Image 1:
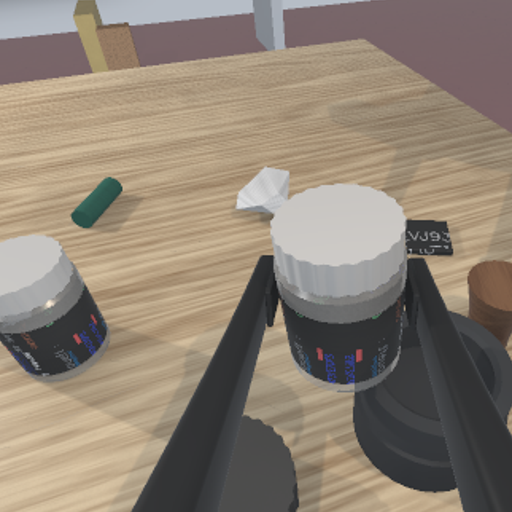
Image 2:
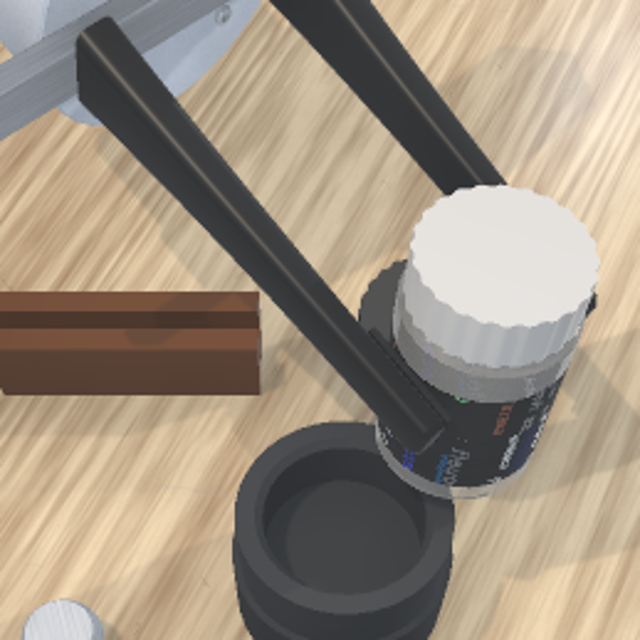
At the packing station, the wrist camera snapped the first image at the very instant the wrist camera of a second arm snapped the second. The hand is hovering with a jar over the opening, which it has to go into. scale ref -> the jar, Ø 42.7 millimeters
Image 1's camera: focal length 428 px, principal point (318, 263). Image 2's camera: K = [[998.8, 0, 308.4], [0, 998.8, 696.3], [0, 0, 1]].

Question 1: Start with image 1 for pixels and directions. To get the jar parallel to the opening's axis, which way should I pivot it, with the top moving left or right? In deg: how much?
Right, 3.4 degrees
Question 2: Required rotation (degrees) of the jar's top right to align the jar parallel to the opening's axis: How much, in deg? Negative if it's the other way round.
3.4
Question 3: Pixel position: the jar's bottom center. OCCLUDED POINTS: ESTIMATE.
(345, 346)
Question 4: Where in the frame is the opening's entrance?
(437, 363)
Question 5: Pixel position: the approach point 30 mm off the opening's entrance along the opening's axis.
(451, 312)
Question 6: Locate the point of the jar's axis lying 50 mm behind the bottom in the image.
(339, 250)
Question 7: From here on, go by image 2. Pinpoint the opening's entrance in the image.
(344, 513)
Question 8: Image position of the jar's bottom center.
(453, 437)
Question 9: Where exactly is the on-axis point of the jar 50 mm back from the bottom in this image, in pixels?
(493, 296)
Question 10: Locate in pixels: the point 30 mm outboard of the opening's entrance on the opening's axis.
(349, 447)
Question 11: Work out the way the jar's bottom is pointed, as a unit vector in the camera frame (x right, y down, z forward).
[-0.05, 0.39, 0.92]
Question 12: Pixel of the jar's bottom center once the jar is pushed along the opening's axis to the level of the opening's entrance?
(451, 445)
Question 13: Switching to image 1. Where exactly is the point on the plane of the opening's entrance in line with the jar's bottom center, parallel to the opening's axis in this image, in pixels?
(344, 353)
